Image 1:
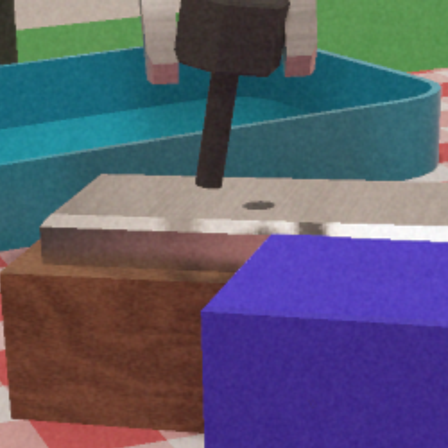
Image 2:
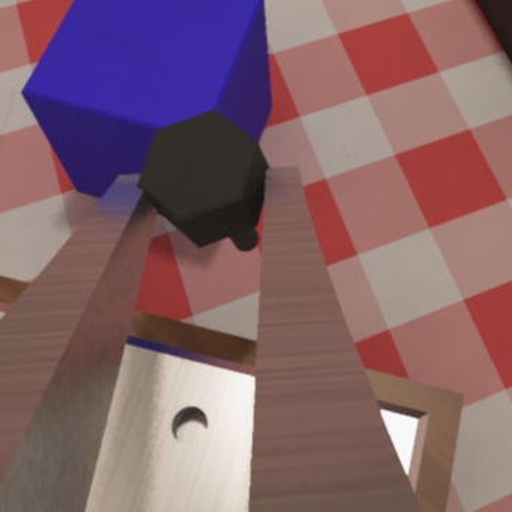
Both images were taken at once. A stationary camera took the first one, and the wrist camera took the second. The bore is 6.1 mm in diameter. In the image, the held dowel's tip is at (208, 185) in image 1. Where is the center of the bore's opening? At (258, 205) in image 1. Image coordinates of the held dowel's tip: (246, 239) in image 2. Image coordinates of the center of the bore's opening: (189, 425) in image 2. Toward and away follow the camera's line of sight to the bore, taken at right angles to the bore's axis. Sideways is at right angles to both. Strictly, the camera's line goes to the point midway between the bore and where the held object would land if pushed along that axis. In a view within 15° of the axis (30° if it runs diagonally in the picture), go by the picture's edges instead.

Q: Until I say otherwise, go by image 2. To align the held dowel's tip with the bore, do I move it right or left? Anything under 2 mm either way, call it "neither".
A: Left
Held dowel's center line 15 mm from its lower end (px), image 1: (222, 93)
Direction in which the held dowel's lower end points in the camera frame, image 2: [0.12, 0.52, 0.85]
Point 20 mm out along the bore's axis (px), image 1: (257, 94)
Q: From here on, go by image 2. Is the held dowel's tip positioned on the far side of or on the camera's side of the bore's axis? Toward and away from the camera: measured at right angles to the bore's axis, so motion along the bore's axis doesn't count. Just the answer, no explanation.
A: Far side
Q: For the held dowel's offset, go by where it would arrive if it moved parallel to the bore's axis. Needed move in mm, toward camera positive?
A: 23 mm
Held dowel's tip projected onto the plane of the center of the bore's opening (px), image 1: (209, 252)
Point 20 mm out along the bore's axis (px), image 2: (172, 400)
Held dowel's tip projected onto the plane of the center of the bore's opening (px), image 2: (250, 262)
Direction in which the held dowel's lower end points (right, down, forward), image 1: [-0.11, 0.88, 0.45]
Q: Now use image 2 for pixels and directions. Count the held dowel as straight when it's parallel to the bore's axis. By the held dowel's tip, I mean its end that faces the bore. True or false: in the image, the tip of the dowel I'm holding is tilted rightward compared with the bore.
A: True
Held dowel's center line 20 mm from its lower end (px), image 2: (215, 192)
